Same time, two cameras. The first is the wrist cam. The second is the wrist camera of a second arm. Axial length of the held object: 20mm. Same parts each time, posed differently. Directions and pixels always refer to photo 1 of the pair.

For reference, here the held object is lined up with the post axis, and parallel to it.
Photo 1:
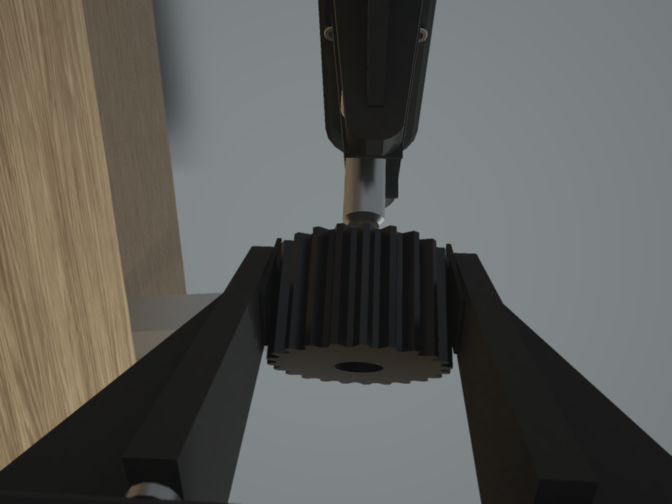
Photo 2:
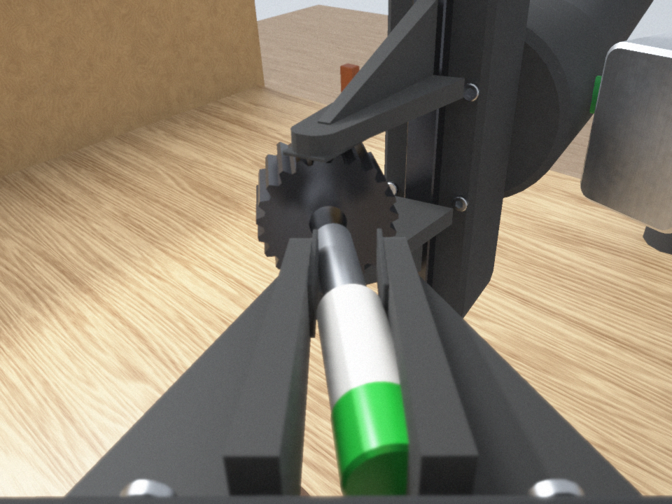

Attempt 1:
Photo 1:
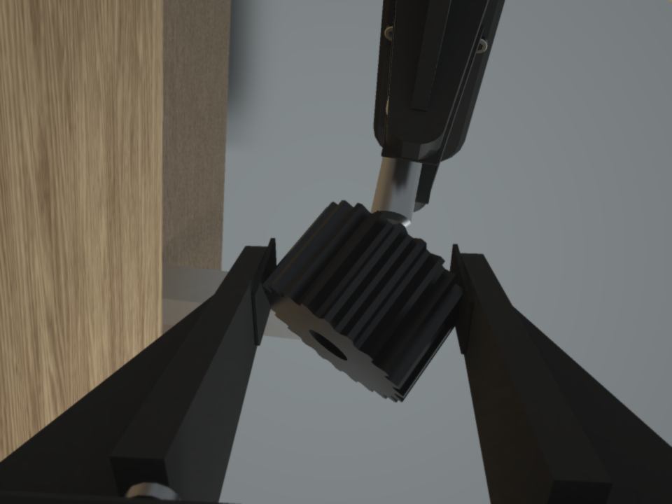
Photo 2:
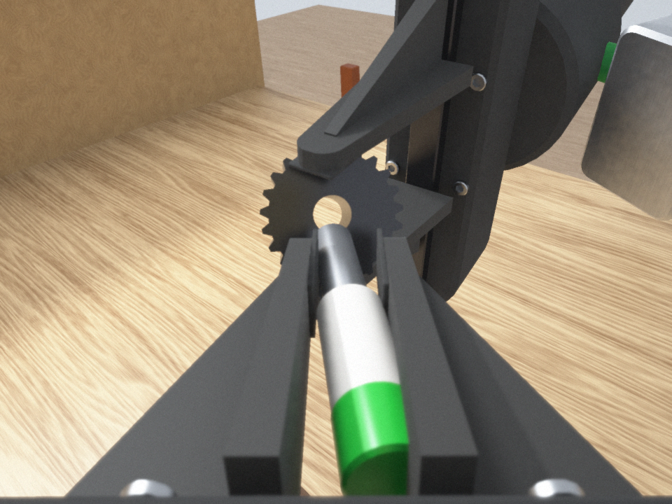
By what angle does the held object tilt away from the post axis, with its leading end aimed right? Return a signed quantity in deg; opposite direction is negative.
+25
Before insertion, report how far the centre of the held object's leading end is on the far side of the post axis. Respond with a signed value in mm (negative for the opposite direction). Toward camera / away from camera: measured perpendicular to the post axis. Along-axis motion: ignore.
-1
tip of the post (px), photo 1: (389, 225)
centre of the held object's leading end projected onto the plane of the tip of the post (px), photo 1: (400, 225)

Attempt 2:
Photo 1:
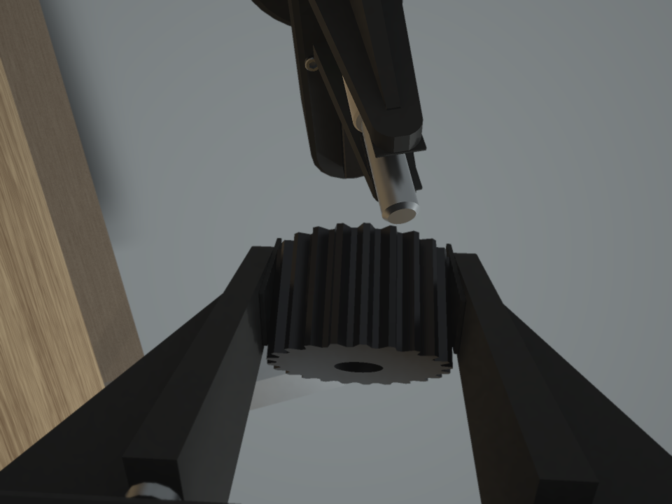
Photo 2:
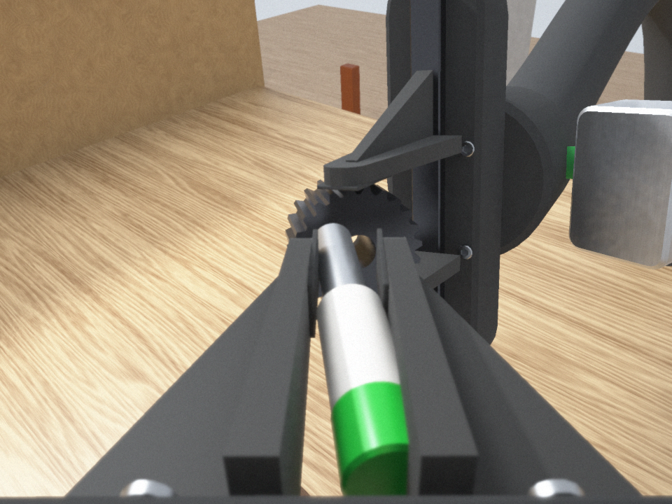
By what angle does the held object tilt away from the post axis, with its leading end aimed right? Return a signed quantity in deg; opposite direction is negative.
+13
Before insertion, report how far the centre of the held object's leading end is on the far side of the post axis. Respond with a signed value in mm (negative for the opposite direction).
-9
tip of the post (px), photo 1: (401, 216)
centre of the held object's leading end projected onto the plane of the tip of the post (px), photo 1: (350, 204)

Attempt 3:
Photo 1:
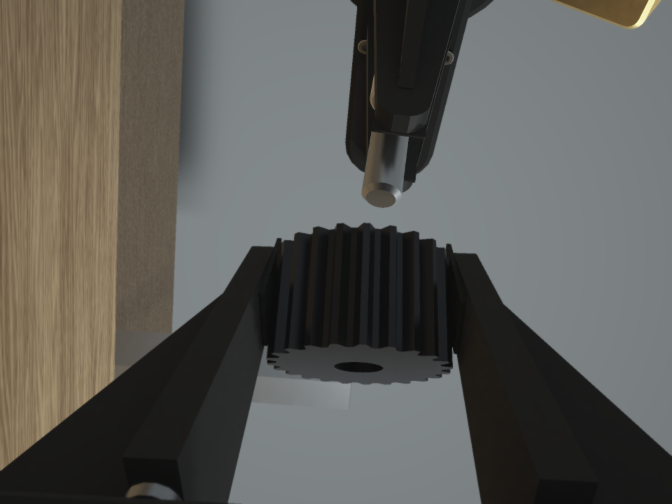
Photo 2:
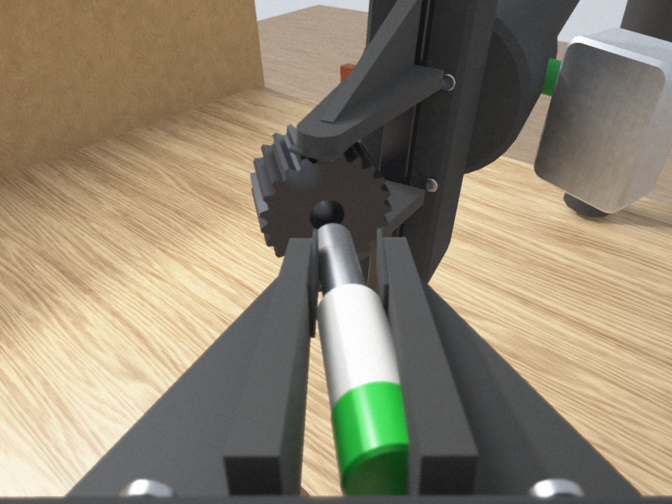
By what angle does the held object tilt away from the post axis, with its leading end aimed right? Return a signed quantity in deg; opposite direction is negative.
-6
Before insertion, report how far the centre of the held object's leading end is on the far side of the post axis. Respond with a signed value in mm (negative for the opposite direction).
-1
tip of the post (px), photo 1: (380, 198)
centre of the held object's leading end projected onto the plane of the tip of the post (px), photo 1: (372, 196)

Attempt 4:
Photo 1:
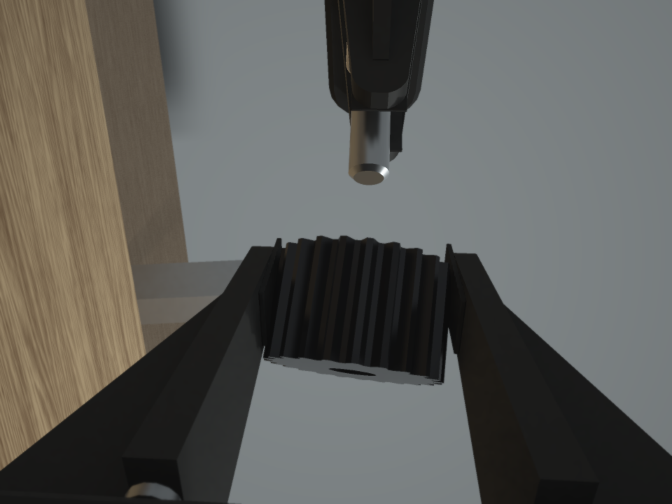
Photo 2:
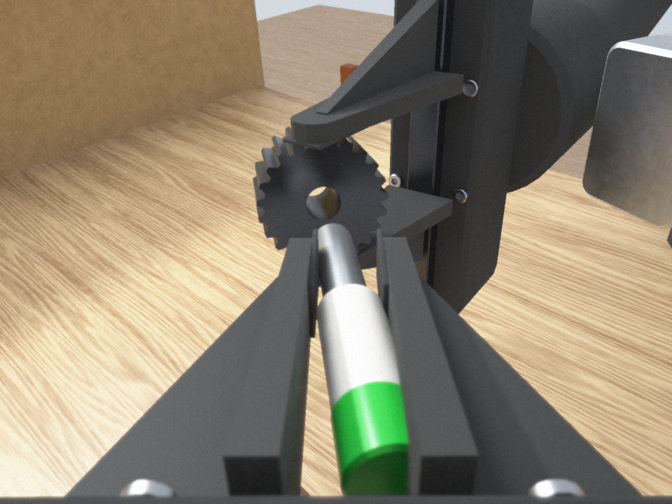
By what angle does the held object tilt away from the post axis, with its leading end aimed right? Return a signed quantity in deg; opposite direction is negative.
+5
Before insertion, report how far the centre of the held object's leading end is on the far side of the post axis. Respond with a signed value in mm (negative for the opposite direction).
0
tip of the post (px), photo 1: (368, 178)
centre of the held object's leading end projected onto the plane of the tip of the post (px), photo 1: (368, 177)
